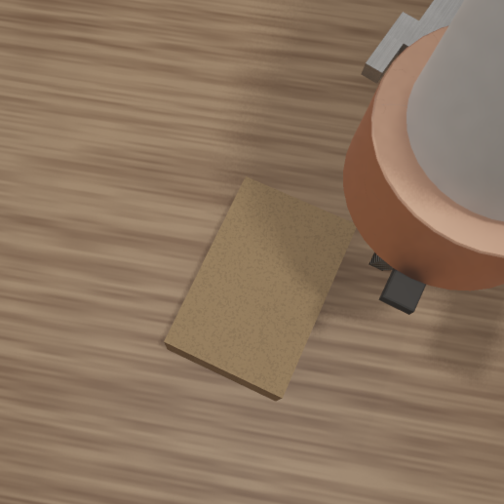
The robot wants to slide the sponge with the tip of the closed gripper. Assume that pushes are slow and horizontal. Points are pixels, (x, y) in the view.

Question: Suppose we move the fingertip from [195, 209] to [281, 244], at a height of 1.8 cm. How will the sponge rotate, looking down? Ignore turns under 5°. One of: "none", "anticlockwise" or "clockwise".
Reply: clockwise
